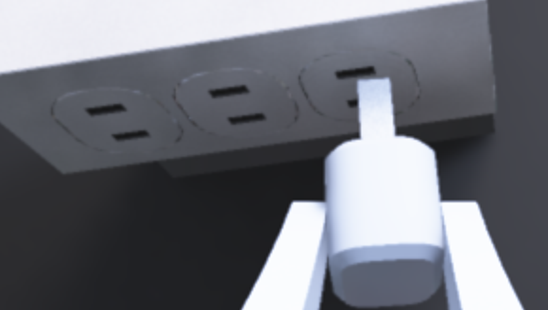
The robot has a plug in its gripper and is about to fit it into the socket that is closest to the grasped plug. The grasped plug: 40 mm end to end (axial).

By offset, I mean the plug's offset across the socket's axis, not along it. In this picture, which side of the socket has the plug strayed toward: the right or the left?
It has strayed toward the right.
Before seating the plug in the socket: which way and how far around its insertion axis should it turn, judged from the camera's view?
counterclockwise 9°
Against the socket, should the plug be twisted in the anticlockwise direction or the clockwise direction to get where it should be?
anticlockwise
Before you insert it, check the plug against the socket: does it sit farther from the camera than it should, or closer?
Closer
